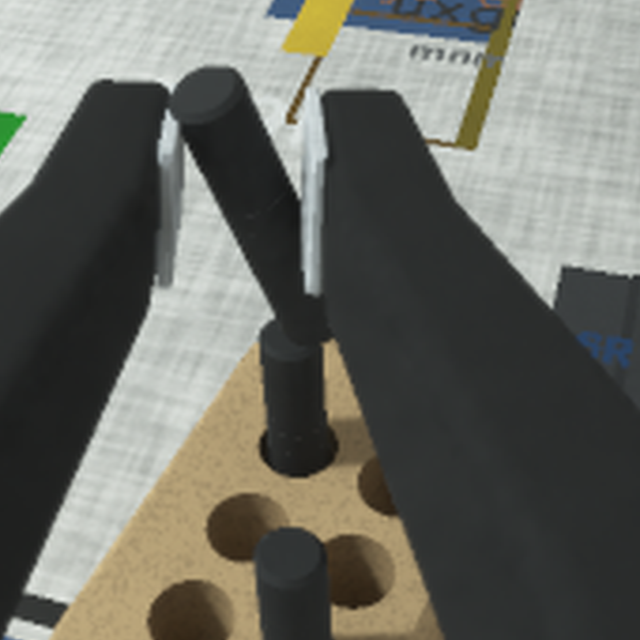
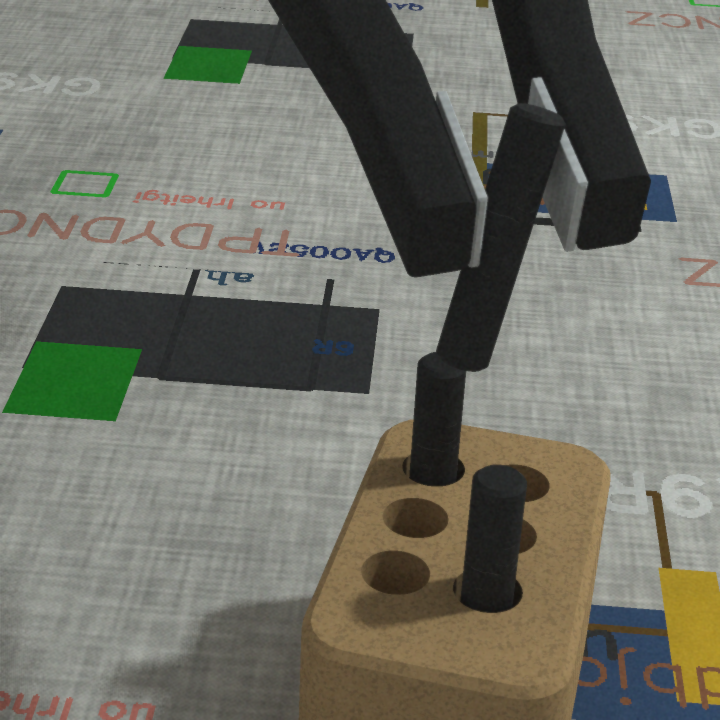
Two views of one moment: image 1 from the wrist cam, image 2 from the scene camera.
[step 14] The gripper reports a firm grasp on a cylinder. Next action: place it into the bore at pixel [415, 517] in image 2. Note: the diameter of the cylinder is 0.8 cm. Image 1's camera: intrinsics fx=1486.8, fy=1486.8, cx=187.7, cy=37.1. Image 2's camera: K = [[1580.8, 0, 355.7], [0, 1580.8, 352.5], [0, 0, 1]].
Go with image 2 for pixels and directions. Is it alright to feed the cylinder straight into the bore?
No. Tilt the cylinder's back end 11.6° left and 11.2° closer to the camera, pivoting on its tip. Shift the cylinder 5.0 mm left and 7.0 mm farther from the camera. Then slide it straight in.

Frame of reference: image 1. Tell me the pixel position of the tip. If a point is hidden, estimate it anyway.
[317, 321]

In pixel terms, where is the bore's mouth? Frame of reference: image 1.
[351, 570]

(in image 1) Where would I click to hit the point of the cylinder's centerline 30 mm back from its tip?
[231, 146]

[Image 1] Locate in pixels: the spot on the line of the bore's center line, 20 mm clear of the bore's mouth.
[346, 462]

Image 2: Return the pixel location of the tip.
[460, 361]

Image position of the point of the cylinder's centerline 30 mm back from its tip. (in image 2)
[521, 168]

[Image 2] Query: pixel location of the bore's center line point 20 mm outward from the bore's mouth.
[423, 414]

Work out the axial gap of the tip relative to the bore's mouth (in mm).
34.4 mm

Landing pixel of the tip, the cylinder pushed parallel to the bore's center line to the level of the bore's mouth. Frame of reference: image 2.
[444, 547]

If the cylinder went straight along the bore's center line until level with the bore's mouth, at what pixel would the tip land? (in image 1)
[329, 515]

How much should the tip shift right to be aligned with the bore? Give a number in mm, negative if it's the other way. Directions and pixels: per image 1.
+2.5

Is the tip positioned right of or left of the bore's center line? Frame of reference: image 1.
left
